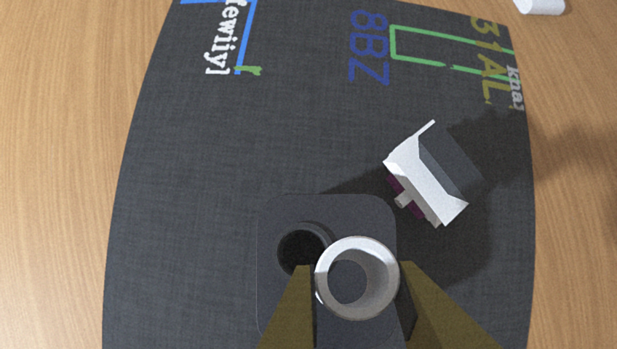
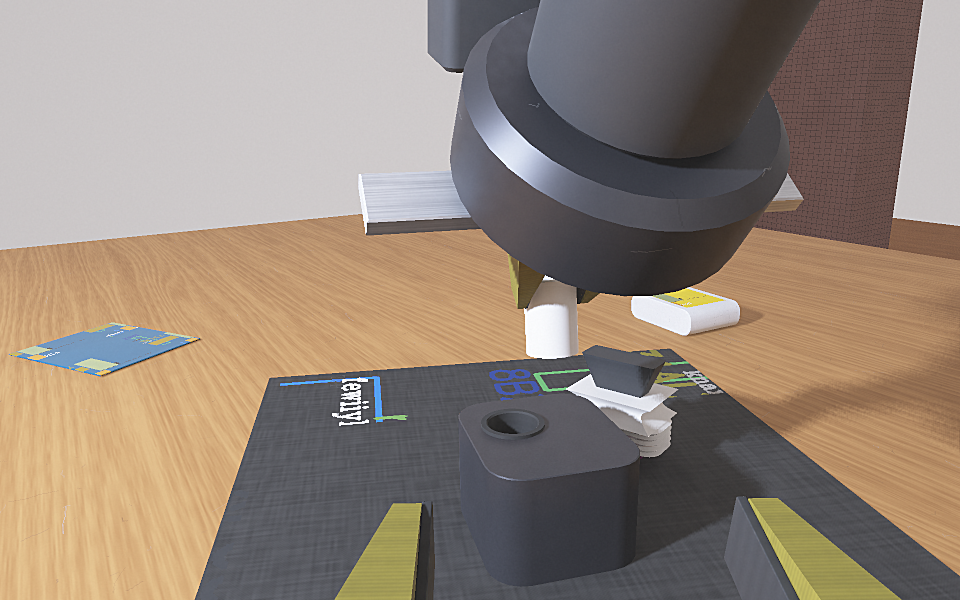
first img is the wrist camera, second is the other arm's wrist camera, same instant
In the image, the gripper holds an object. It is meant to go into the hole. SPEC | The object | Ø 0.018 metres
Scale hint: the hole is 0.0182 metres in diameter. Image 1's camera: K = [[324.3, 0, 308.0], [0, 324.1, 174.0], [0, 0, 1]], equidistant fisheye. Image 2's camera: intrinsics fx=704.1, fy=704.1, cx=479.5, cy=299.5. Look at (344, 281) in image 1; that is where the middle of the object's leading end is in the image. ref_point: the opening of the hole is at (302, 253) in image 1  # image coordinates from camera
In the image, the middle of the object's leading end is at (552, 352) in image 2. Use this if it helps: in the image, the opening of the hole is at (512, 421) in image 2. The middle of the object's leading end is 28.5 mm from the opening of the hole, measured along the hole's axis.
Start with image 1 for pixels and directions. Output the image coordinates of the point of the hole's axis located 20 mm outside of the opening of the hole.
(302, 253)
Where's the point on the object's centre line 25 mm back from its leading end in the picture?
(357, 278)
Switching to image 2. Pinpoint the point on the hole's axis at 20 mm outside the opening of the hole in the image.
(512, 370)
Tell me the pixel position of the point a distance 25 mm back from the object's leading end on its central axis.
(549, 280)
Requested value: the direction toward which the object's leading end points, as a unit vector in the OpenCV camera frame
[0.06, 0.99, 0.16]
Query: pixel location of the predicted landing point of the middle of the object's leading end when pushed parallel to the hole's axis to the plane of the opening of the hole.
(551, 427)
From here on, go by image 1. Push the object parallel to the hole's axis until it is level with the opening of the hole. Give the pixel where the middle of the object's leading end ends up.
(335, 274)
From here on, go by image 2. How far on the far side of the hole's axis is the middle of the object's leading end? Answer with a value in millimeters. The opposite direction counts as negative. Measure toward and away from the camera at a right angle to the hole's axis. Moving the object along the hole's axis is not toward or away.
-4
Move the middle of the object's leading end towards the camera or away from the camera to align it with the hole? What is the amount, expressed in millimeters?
away, 4 mm
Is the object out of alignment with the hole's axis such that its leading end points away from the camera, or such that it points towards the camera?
towards
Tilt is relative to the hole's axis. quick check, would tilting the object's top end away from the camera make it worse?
yes
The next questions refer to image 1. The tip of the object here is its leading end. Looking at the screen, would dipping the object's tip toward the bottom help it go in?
No
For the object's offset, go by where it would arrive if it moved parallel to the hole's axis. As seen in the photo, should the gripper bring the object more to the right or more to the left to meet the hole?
It should bring it more to the left.
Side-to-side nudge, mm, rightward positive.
-12 mm
